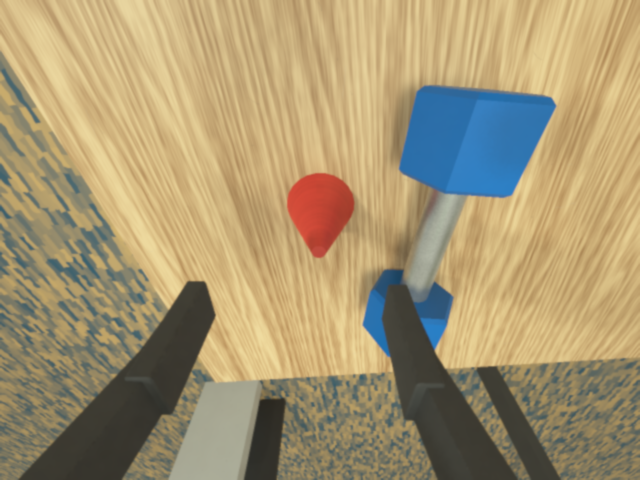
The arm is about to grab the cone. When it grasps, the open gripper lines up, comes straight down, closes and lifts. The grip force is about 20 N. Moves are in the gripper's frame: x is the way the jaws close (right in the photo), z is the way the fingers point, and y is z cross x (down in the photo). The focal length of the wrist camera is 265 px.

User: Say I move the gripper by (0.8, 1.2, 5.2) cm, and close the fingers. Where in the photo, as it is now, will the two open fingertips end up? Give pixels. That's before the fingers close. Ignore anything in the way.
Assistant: (261, 250) and (379, 252)

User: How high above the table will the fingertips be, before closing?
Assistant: 6.8 cm

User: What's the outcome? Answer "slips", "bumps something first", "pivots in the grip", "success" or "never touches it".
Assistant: never touches it

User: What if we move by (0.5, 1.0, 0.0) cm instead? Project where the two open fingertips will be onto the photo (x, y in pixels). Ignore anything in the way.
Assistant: (227, 315) and (391, 318)

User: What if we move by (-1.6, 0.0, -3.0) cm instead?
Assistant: (126, 366) and (349, 371)

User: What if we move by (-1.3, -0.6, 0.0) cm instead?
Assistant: (177, 288) and (354, 291)
